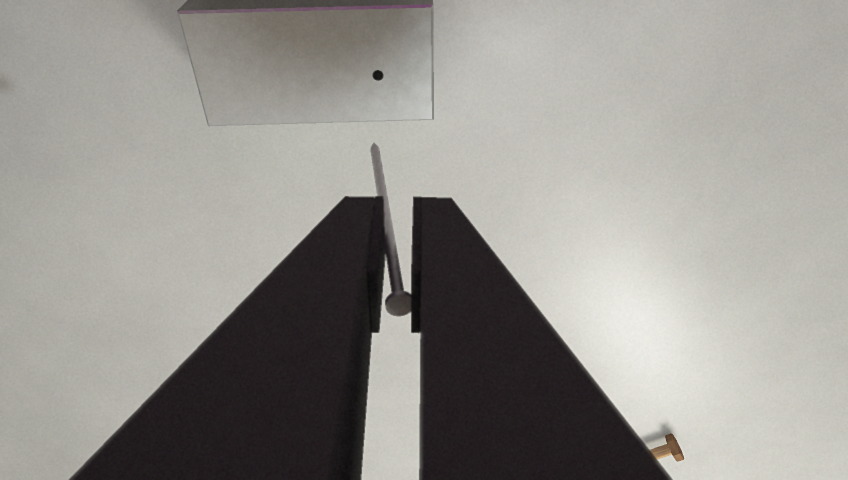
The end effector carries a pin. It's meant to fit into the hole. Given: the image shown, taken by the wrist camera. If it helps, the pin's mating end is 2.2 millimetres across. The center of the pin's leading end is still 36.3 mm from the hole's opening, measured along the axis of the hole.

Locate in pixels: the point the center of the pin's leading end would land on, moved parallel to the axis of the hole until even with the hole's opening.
(378, 82)
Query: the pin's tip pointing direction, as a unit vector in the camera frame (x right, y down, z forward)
[-0.14, -0.59, 0.80]
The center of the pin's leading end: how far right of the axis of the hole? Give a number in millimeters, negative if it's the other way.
0.4
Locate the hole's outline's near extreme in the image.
(378, 70)
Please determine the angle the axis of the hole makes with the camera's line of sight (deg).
22.4
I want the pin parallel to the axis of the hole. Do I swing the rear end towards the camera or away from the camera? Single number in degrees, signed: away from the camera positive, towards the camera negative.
2.5
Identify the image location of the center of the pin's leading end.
(373, 143)
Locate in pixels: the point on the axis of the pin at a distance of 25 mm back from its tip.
(382, 197)
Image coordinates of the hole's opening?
(377, 75)
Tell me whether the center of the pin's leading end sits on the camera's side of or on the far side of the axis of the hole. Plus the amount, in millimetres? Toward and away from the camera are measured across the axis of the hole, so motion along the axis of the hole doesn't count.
2.1 mm to the far side
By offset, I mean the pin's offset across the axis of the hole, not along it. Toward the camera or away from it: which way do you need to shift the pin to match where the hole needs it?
Toward
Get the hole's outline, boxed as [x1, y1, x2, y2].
[372, 70, 383, 80]
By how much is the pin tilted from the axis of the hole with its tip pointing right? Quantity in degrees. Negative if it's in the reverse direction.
-6.2
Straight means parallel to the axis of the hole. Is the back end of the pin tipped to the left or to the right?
right
